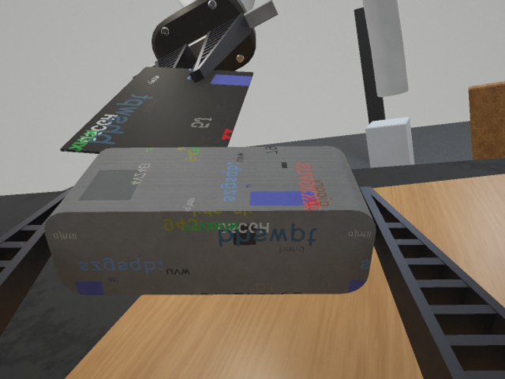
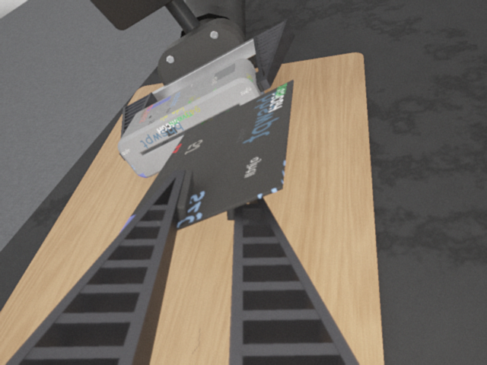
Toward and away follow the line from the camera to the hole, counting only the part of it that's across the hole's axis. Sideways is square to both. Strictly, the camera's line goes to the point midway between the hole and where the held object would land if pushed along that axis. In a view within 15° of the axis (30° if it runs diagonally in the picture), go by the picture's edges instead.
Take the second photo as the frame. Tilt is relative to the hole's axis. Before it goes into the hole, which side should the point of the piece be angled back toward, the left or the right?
It should be angled back toward the left.

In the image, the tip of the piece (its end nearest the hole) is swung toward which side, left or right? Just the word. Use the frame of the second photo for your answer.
right

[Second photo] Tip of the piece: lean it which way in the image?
Left

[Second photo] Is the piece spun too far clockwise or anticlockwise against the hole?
anticlockwise

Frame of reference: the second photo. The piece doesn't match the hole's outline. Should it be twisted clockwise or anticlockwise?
clockwise

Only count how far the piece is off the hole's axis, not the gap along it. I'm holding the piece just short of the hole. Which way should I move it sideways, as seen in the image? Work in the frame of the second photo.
Left.

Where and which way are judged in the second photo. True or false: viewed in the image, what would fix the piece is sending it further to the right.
False

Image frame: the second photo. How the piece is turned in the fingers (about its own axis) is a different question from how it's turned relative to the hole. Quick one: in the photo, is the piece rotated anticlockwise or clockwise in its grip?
It's rotated anticlockwise in its grip.

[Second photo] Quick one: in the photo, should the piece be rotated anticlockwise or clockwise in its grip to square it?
It should be rotated clockwise in its grip.

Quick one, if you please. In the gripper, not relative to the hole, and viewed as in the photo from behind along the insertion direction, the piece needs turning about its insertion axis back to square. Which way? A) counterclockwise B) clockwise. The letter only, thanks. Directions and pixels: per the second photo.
B

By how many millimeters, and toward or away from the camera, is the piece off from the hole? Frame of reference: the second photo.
19.6 mm toward the camera.

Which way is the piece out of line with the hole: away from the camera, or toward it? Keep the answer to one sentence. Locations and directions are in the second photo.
It is out of line toward the camera.
